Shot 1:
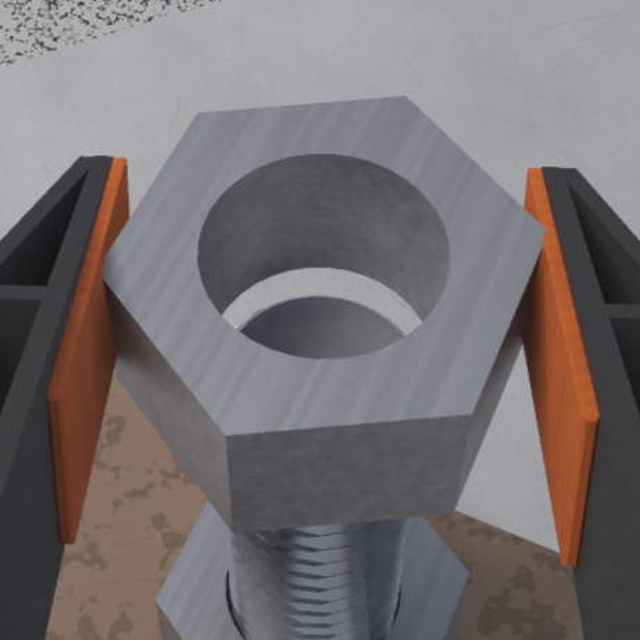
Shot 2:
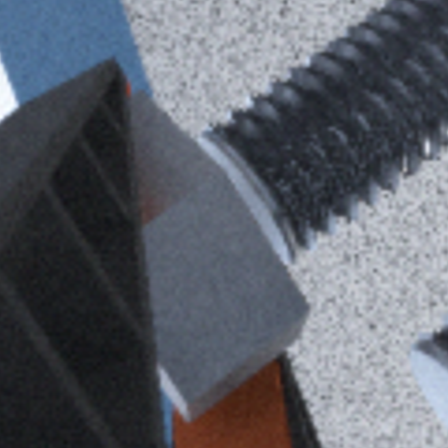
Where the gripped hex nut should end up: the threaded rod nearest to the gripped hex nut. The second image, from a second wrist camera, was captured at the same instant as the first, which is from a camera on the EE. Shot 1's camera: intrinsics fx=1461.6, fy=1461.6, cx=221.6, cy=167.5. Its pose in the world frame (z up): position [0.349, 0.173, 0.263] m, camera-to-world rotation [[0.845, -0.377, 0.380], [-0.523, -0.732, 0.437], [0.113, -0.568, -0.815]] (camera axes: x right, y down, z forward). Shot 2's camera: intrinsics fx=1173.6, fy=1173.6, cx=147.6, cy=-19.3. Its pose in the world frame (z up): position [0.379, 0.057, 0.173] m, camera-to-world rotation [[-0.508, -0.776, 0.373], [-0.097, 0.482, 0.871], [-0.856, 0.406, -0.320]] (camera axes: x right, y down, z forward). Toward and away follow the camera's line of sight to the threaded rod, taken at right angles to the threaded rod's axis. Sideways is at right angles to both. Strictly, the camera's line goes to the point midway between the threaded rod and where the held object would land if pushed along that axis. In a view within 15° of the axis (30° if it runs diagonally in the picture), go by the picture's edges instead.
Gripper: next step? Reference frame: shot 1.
It's lined up and straight, so guide it straight on.
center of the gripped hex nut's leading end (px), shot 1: (320, 360)
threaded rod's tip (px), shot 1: (319, 378)
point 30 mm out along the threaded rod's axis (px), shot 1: (325, 214)
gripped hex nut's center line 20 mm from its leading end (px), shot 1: (323, 253)
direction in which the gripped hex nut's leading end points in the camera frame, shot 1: [0.04, 0.63, 0.78]
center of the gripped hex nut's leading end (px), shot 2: (222, 214)
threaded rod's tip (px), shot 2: (242, 200)
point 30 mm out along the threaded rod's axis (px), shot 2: (72, 323)
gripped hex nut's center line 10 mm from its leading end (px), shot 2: (166, 255)
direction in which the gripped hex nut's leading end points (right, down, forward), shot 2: [0.81, -0.54, 0.23]
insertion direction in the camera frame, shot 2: [0.81, -0.54, 0.23]
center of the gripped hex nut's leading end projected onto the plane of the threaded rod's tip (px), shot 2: (242, 200)
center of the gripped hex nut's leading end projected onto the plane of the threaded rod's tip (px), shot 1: (319, 378)

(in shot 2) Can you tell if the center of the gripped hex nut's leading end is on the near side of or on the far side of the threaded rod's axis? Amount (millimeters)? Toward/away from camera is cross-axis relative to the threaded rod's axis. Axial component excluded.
0.0 mm

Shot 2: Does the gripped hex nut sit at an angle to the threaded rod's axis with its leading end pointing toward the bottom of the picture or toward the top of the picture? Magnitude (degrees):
0°
